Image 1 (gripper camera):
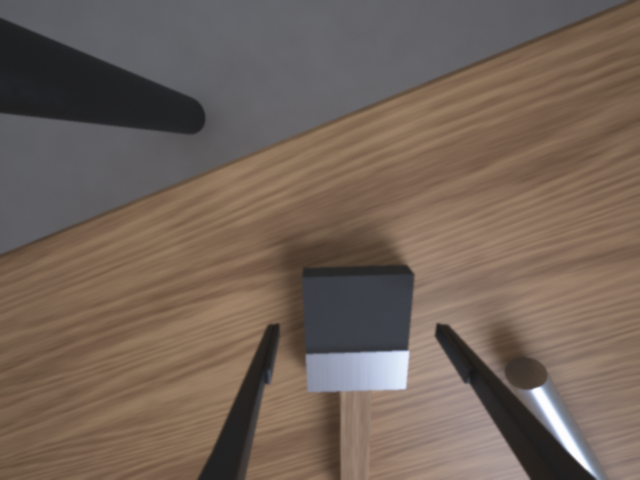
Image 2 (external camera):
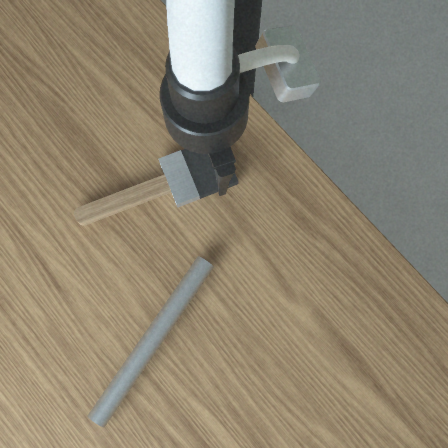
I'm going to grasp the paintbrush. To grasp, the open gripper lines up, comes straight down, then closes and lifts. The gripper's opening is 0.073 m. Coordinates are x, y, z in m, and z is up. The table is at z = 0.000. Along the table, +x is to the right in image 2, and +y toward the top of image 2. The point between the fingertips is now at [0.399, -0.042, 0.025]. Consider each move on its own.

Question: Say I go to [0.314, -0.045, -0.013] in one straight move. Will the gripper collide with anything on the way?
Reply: Yes.

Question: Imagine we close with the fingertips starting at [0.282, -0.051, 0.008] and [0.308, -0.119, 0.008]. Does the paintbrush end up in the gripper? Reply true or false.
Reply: true

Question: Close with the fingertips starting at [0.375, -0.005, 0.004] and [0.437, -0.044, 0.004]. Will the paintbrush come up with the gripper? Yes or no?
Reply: No

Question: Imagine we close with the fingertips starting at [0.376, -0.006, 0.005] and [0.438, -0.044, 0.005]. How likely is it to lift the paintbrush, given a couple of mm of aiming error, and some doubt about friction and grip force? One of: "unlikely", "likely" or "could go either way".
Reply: unlikely

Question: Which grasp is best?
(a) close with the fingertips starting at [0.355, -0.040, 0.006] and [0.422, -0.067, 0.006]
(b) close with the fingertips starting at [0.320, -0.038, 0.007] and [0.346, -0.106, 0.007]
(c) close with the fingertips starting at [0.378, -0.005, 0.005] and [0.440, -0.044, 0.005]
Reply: (b)

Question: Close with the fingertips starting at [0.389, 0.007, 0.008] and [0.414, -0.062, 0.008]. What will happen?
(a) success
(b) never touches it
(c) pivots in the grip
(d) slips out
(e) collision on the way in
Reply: e

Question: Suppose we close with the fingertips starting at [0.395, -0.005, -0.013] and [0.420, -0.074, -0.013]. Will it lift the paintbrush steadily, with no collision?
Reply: No
